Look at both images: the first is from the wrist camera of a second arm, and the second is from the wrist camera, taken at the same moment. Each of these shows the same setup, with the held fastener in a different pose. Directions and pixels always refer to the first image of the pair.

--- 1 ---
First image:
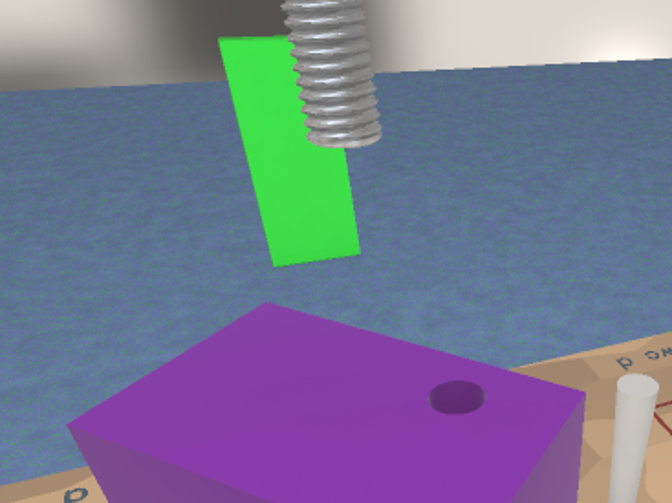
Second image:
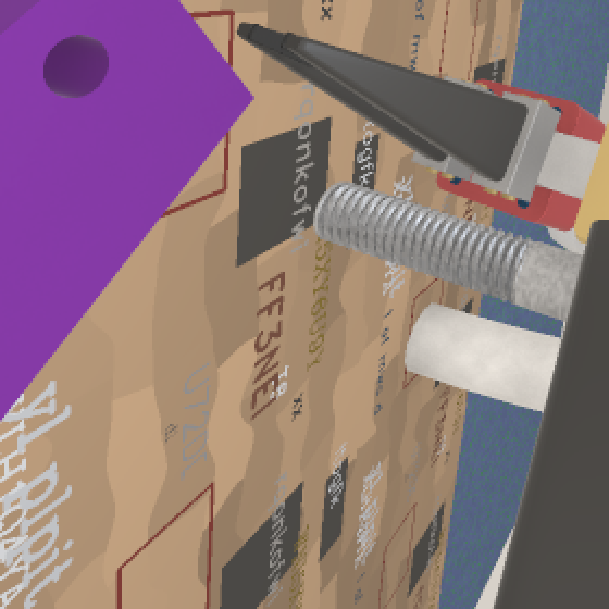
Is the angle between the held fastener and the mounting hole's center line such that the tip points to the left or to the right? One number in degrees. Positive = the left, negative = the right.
-1
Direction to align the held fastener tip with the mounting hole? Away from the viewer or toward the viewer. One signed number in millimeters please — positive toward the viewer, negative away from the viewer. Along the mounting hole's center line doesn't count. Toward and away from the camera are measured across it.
-6.2
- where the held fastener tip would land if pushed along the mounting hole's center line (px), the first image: (388, 424)

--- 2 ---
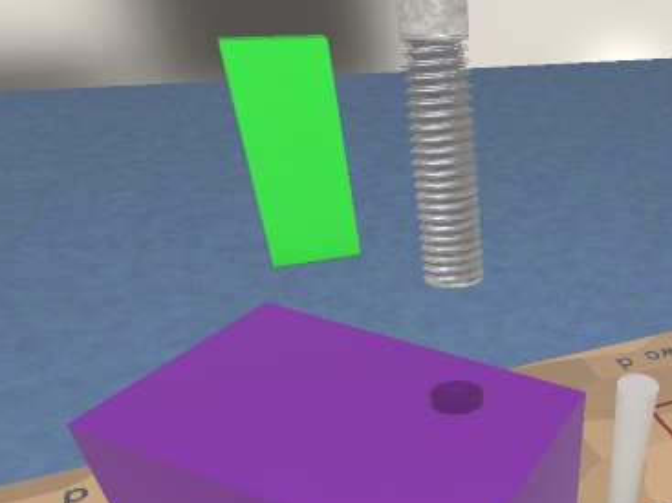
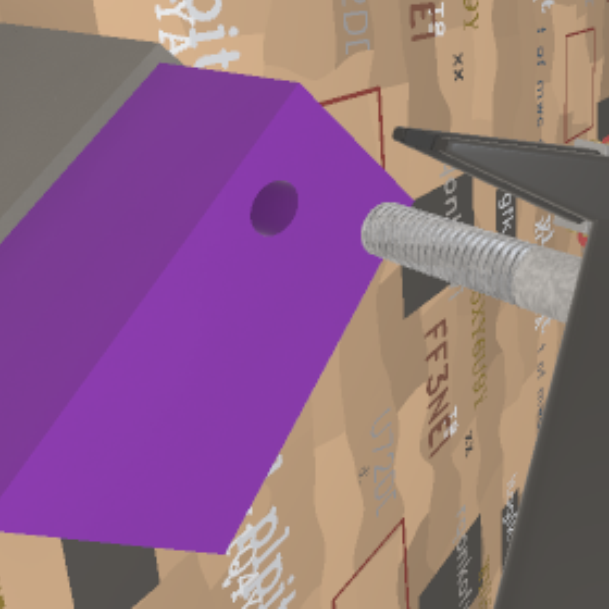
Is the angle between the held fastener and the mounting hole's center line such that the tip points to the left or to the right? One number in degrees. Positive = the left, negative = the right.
-1
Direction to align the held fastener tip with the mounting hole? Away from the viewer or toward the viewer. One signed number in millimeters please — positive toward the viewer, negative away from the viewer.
-1.4
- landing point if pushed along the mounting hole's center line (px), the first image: (461, 401)

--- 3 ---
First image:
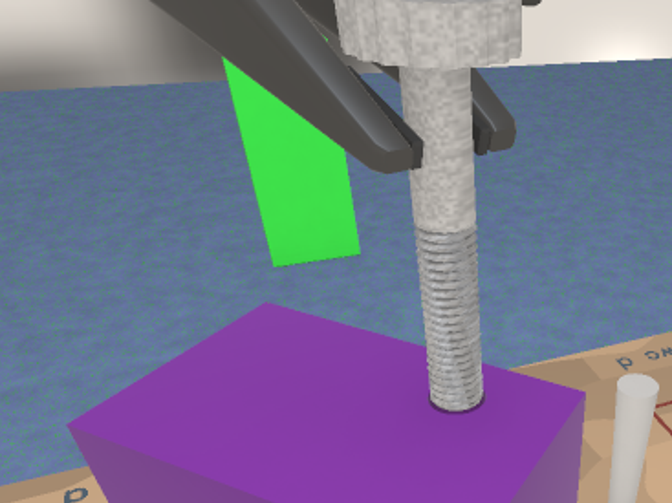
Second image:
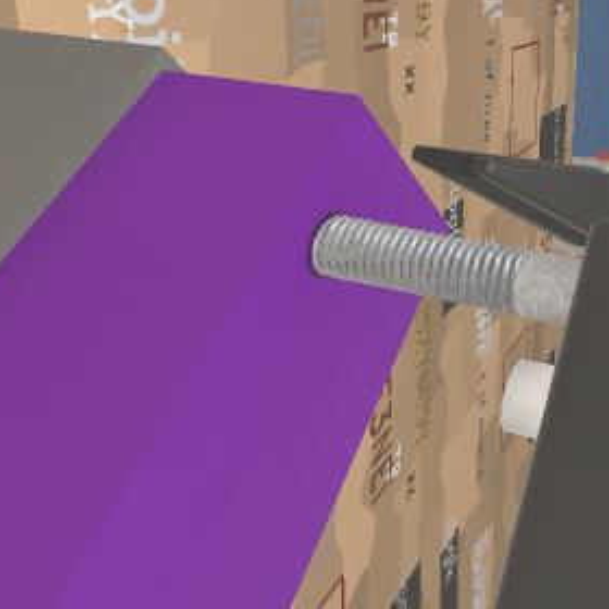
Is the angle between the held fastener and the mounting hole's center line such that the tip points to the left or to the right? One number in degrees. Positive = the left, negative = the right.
0
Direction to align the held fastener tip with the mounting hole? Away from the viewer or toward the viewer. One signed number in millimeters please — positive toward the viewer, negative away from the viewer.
0.0
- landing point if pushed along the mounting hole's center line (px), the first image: (457, 397)

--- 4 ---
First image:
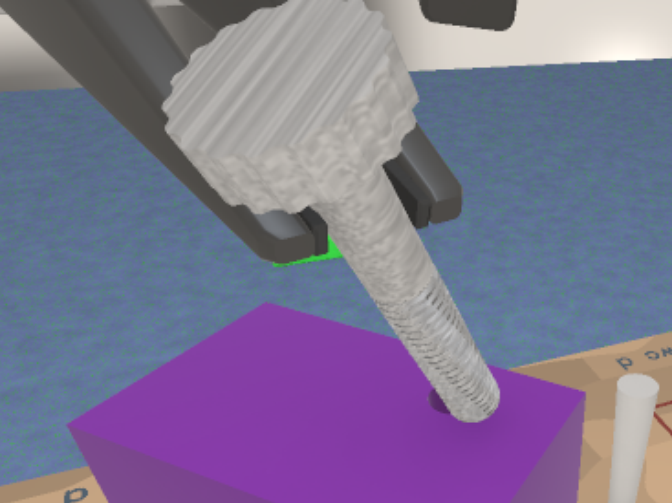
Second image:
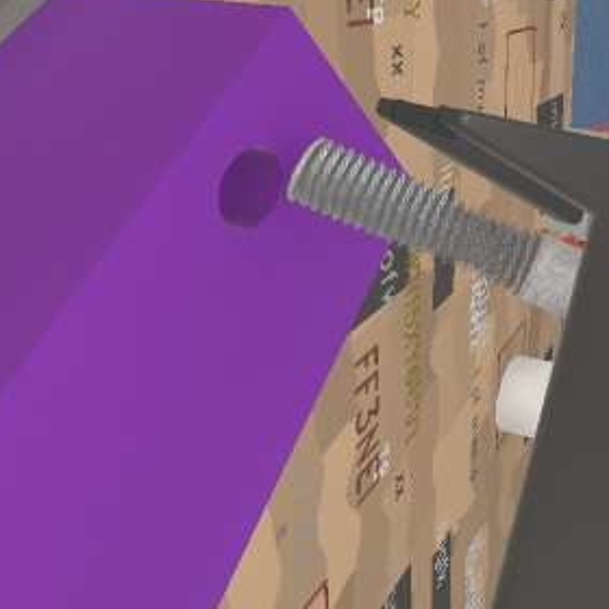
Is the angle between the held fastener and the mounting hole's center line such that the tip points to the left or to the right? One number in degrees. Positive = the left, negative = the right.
-16
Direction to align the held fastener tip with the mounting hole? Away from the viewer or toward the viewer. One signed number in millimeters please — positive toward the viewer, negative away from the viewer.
-5.6
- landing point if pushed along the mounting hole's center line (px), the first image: (475, 414)
